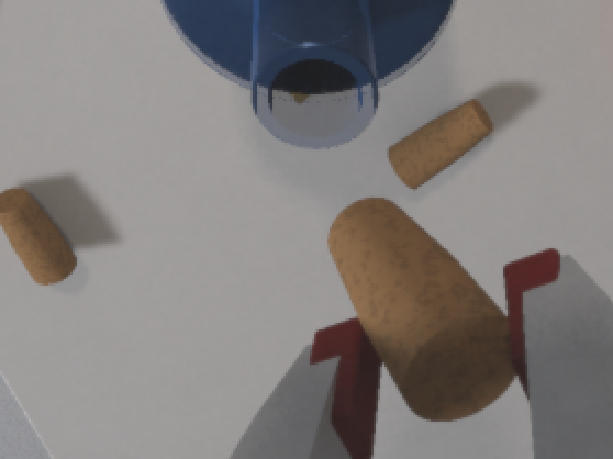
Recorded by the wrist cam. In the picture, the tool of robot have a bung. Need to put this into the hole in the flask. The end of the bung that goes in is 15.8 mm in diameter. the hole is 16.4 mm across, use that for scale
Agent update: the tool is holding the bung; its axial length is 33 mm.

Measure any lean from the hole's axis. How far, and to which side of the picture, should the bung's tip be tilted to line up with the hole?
18° to the right
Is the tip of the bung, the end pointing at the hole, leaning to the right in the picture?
No
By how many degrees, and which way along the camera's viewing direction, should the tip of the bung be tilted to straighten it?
10° toward the camera
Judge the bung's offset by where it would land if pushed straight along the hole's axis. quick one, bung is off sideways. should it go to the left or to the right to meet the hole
to the left
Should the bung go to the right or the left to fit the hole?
It should go to the left.
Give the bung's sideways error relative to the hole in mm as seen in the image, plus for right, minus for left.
+6.8 mm
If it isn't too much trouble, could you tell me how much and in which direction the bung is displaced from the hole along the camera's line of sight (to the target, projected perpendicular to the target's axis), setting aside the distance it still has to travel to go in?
1.8 mm toward the camera
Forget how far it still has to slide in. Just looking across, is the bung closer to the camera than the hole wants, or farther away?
closer
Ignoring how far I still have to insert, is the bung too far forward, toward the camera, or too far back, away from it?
It's too far forward.
